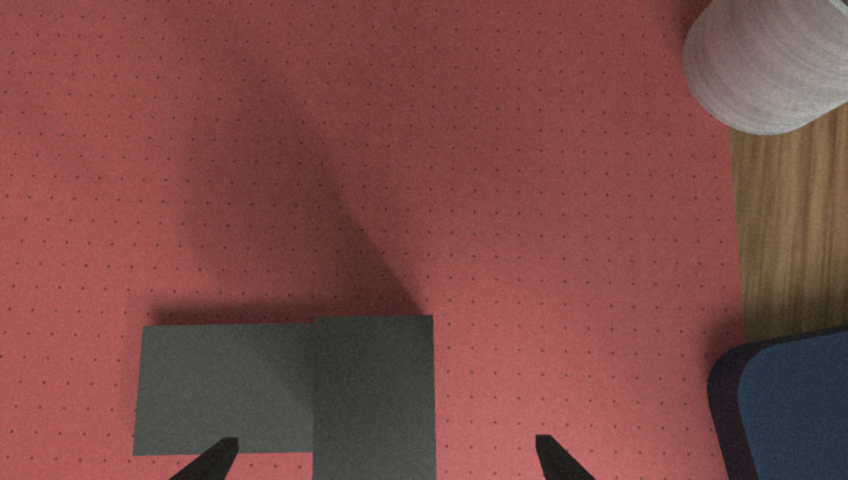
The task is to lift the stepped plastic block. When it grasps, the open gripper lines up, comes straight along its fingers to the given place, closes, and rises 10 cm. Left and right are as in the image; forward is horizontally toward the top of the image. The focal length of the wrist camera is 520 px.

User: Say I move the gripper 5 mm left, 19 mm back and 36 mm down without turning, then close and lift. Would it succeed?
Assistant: No.
